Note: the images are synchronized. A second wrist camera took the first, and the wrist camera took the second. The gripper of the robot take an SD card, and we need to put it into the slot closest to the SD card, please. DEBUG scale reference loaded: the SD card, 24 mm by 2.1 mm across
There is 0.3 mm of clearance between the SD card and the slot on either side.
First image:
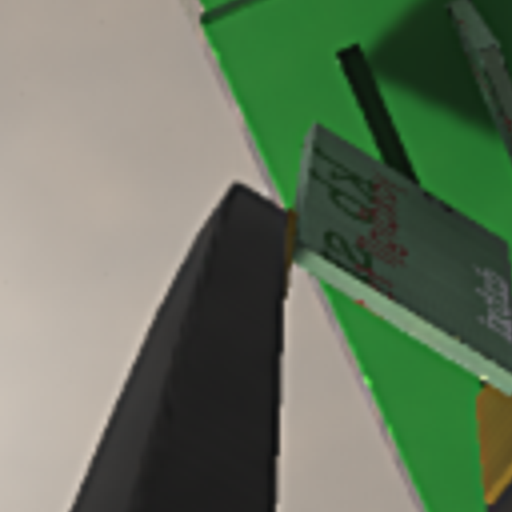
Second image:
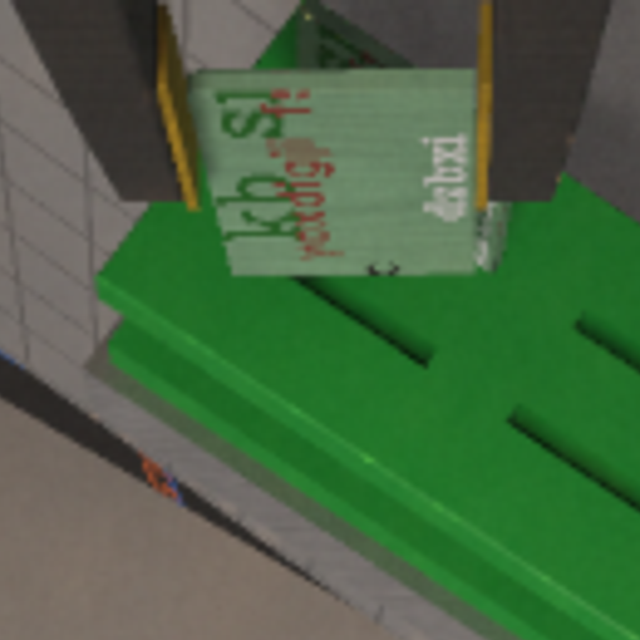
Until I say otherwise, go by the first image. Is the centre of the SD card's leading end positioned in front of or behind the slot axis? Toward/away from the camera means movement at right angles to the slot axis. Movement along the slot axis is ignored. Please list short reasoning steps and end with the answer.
The first image: leading end at (407, 189), slot at (391, 149)
The second image: leading end at (353, 265), slot at (333, 291)
Let g be the gap along the axis, d the offset away from the first image's camera, and s the offset to the right in the first image
s ≈ 0.1 mm
In the first image it looks 4.5 mm out along the axis: 0.32 g + 0.95 d = 4.5
In the second image it looks 2.5 mm out along the axis: 0.51 g - 0.51 d + 0.69 s = 2.5
Solving: g = 7.1 mm, d = 2.3 mm
Final answer: Behind
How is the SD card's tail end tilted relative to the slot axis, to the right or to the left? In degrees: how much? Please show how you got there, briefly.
Leading end at (407, 189)
30 mm back along its center line: (406, 310)
If it were straight, that would be at (447, 297)
The difference has a component of 42.8 px to the left
At about 11.24 px/mm, that's 42.8 / 11.24 = 3.8 mm
Its tail end leans asin(3.8 / 30) = 7° that way, so its leading end points to the right
Final answer: 7° left
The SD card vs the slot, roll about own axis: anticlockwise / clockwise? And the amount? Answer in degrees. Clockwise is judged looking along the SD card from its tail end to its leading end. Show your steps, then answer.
Across its leading end, its midline runs from (310, 128) to (502, 248)
Matched to the slot, that would run from (362, 87) to (450, 287)
So it's rolled about 34° anticlockwise
Final answer: 34° anticlockwise
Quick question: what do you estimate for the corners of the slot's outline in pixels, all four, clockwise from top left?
(334, 52), (358, 42), (445, 242), (423, 252)
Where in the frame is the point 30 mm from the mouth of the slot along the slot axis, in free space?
(427, 246)
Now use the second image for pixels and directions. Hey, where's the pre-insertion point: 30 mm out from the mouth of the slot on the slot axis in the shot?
(336, 99)
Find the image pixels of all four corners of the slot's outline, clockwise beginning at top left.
(241, 215), (439, 348), (425, 368), (226, 235)
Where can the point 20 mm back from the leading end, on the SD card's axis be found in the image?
(340, 157)
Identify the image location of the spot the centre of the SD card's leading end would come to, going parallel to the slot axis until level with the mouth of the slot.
(352, 304)
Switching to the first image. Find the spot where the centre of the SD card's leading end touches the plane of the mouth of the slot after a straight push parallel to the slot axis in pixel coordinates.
(399, 168)
